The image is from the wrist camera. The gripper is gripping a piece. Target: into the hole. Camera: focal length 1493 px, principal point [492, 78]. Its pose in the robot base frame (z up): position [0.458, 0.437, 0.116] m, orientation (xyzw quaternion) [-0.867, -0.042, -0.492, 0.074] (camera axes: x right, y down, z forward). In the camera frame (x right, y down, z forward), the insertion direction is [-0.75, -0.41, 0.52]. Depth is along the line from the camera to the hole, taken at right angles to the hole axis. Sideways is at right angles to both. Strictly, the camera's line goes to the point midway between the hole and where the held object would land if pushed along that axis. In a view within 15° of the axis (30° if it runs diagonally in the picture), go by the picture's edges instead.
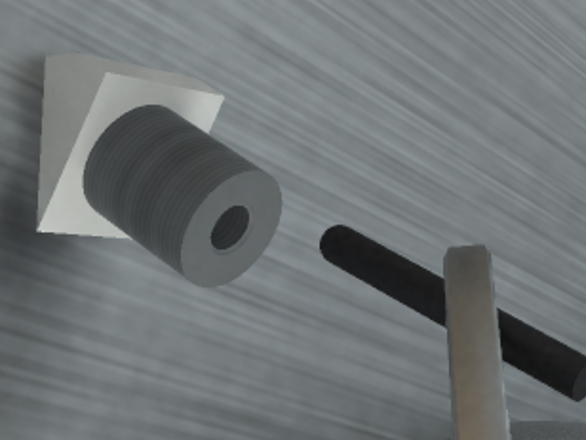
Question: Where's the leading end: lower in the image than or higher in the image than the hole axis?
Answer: Higher

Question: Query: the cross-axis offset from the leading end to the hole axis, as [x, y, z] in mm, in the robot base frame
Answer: [-11.0, -1.2, -0.6]

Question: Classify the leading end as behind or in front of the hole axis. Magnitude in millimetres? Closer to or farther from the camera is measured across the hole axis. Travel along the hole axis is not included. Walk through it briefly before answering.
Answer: Leading end at [325, 237], hole at [232, 229]
Gap along the axis ≈ 2.9 mm
Pushed straight in, it lands at [306, 224]
Its miss has a component of 57.6 px away from the viewer
Scale that way ≈ 5.74 px/mm
Offset = 57.6 / 5.74 = 10.0 mm
=> 10.0 mm behind

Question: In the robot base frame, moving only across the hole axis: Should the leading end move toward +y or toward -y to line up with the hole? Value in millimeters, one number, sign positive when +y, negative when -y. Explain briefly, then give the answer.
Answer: Move toward the bottom of the picture ≈ 4.6 mm, along [-0.31, -0.83, -0.47]
Move away from the viewer ≈ -10.0 mm, along [0.95, -0.27, -0.15]
y: 4.6 × -0.83 + -10.0 × -0.27 = -1.1 mm
=> -1.1

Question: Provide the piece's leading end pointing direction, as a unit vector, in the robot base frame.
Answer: [0.00, 0.43, -0.90]

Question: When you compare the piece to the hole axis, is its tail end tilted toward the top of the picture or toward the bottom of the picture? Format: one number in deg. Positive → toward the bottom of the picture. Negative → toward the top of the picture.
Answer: -4

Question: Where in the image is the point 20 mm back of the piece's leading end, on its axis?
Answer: [472, 318]

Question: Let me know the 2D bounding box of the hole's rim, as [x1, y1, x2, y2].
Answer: [213, 207, 251, 251]

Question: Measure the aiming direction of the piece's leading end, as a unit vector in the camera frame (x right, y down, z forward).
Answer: [-0.78, -0.34, 0.53]

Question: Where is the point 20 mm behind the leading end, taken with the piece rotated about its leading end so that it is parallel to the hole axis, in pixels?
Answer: [467, 332]
